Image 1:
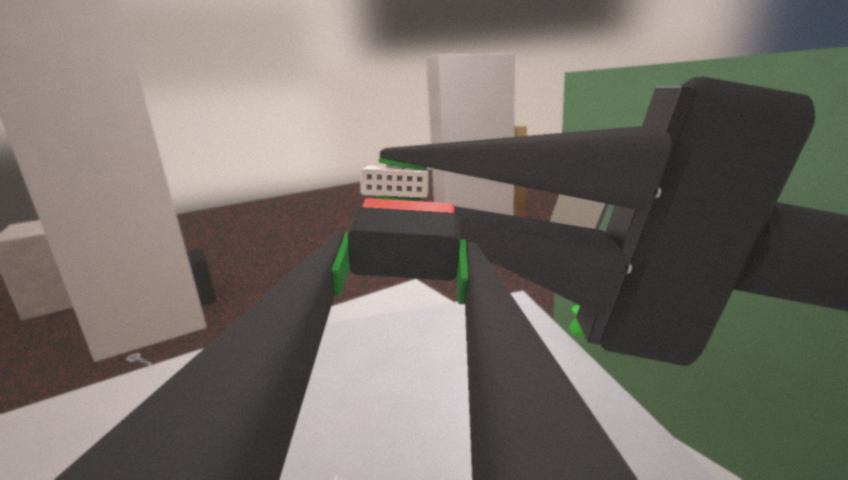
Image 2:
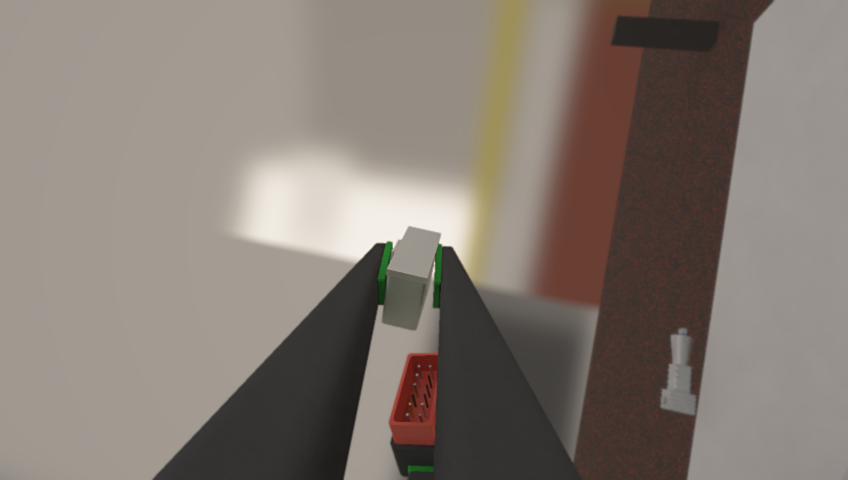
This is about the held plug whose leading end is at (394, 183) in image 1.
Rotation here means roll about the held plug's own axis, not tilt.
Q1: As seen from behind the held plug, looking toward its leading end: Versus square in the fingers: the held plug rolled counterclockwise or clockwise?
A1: Clockwise
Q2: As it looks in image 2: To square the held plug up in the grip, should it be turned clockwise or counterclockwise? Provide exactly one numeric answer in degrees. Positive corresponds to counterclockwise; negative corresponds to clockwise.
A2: 7
